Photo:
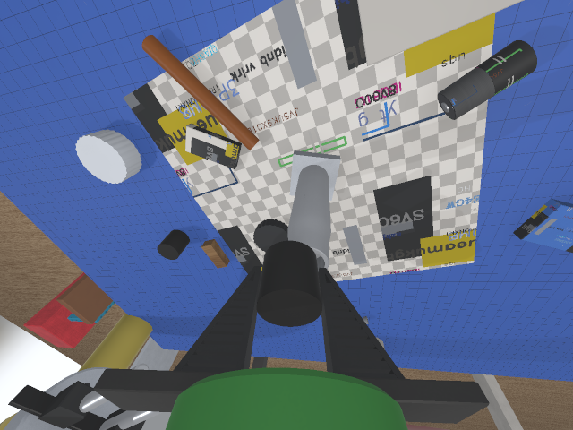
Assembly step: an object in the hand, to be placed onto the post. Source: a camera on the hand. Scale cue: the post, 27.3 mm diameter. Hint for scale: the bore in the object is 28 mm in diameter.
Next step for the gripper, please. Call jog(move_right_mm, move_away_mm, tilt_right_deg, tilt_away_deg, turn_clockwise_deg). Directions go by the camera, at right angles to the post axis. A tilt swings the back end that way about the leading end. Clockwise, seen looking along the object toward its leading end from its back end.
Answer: jog(10.1, 5.0, -6, 0, 0)
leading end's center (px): [290, 259]
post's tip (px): [306, 263]
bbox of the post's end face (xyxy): [285, 248, 328, 277]
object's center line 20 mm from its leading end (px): [289, 288]
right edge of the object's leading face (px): [316, 261]
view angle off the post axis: 47.7°
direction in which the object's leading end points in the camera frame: [0.03, -0.58, 0.82]
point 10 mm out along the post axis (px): [305, 276]
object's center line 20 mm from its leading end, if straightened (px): [285, 288]
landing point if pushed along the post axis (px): [290, 255]
